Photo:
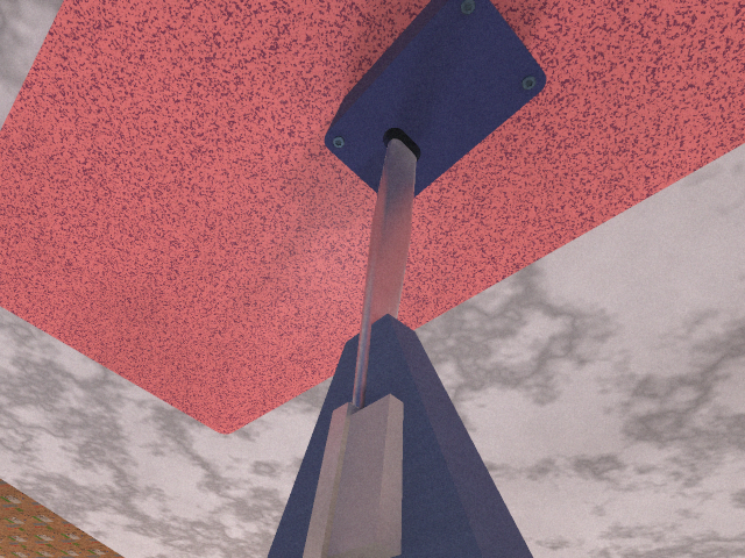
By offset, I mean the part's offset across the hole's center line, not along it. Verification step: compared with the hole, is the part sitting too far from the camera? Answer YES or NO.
NO
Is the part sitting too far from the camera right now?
No
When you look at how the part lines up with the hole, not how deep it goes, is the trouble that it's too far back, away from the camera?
No
